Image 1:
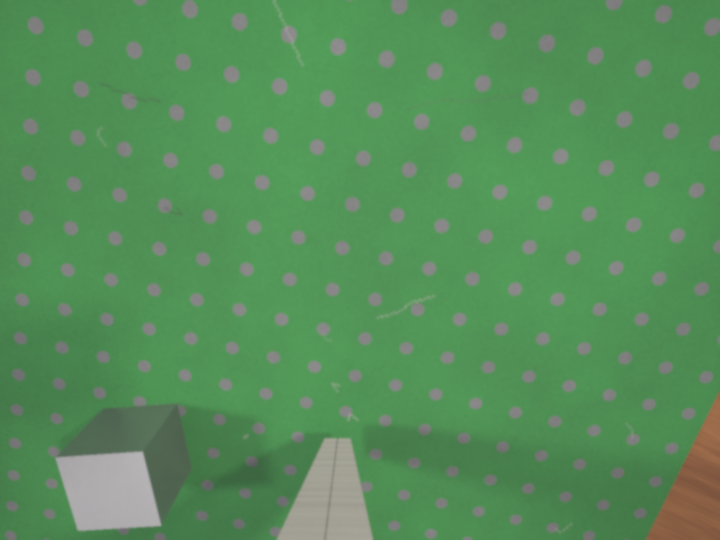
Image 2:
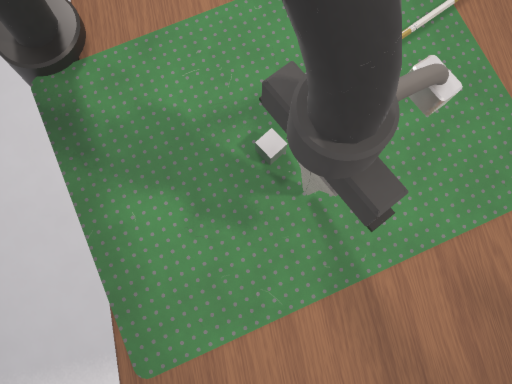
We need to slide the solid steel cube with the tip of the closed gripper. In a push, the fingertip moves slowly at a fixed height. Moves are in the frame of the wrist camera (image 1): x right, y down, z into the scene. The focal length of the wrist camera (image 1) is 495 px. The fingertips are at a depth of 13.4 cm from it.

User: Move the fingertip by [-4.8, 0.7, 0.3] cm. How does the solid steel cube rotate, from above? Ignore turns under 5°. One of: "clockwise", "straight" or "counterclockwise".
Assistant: clockwise
